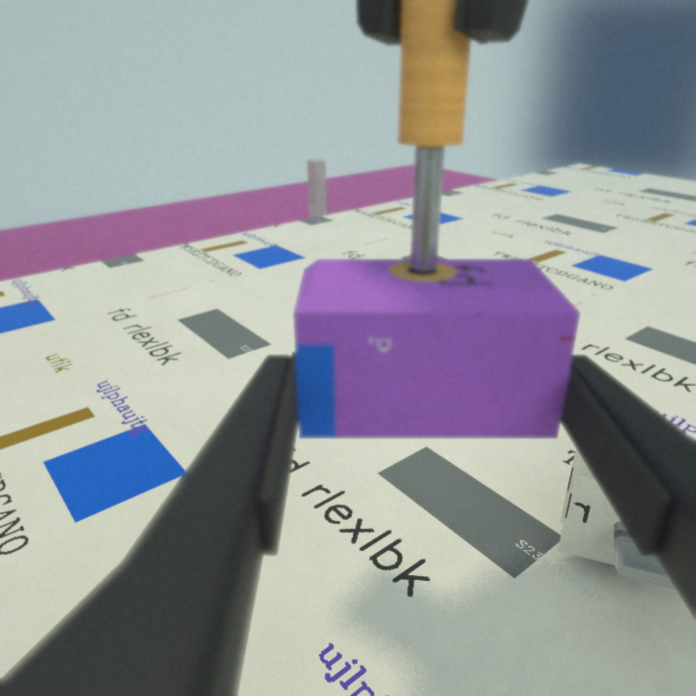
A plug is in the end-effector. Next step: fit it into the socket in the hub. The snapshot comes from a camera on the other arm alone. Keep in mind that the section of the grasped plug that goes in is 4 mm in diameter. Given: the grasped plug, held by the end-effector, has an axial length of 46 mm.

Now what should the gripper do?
It's lined up and straight, so slide it straight in.
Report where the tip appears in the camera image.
(423, 270)
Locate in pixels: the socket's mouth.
(422, 270)
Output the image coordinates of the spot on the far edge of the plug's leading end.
(423, 267)
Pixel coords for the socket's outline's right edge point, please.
(437, 271)
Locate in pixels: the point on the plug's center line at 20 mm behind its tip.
(431, 126)
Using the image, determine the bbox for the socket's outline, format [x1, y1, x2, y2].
[406, 266, 437, 275]
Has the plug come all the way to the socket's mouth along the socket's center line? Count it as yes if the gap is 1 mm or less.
yes
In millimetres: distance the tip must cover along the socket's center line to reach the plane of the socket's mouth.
0.1 mm
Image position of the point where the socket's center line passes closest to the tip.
(422, 269)
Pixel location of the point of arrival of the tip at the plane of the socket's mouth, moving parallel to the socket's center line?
(423, 271)
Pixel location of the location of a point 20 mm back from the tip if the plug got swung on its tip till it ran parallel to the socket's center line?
(431, 126)
